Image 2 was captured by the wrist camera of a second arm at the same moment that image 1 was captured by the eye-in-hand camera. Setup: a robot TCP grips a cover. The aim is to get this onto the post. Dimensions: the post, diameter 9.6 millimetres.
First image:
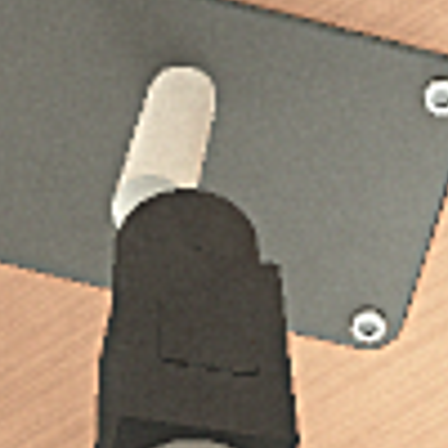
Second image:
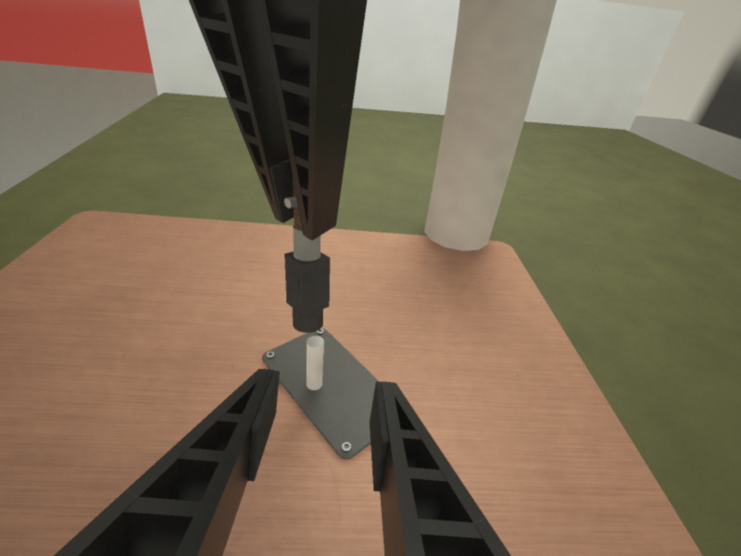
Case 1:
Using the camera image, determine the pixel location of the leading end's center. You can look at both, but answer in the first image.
[186, 248]

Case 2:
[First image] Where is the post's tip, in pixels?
[151, 210]

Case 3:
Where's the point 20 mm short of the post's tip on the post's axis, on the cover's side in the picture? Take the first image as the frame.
[129, 293]

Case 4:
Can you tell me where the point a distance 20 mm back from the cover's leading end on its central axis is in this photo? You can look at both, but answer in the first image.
[188, 355]

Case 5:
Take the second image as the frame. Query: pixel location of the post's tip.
[315, 341]

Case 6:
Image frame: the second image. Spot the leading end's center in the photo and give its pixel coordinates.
[308, 324]

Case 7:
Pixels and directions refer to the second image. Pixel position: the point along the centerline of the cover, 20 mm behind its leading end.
[307, 292]

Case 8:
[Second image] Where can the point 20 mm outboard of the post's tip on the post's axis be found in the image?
[315, 314]

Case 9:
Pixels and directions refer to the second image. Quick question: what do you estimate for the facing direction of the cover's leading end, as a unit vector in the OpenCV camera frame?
[-0.06, 0.89, 0.46]

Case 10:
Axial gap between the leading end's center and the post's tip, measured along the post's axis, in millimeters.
10.0 mm

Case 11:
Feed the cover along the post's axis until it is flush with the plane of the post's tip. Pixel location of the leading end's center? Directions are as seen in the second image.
[308, 337]

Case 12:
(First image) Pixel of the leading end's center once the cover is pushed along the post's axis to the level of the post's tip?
[194, 209]

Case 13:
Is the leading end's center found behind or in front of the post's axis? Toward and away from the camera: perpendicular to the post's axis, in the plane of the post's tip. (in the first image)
In front

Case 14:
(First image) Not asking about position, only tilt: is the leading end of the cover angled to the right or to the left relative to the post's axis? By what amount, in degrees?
7 degrees left

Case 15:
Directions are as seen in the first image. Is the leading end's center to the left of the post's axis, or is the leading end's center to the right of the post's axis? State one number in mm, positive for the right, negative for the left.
5.0

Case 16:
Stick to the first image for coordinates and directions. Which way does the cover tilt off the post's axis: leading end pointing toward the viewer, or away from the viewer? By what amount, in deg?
4 degrees toward

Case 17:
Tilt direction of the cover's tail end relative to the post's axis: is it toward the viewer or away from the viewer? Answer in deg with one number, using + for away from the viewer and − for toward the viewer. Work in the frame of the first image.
4
